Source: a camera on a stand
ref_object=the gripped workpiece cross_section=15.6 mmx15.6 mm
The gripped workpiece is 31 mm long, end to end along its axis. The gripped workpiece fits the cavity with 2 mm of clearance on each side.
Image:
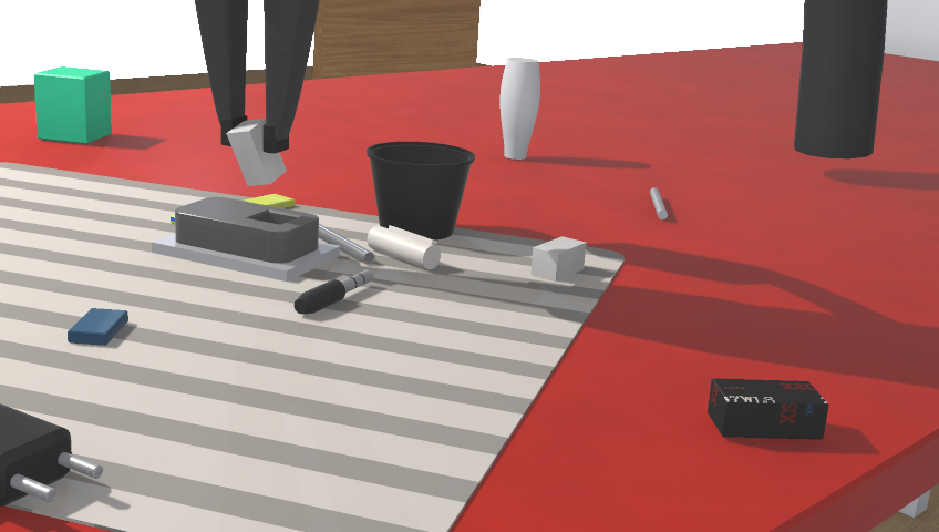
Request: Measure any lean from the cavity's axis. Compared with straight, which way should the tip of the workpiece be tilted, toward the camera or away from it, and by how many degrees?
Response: Toward the camera, 6°
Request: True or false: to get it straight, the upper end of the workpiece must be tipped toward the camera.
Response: False
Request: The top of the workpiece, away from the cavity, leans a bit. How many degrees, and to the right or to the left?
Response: 21° to the left
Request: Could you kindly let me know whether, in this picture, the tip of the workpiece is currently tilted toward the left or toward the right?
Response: The tip is tilted toward the right.
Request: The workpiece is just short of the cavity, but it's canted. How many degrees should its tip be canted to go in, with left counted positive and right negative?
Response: +21°
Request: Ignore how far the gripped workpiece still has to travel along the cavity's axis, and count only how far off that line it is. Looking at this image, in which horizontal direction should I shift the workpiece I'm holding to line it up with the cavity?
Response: To the right.
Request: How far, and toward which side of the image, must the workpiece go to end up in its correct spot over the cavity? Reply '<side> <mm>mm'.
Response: right 4mm
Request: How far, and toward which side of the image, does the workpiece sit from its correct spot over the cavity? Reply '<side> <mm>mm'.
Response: left 4mm
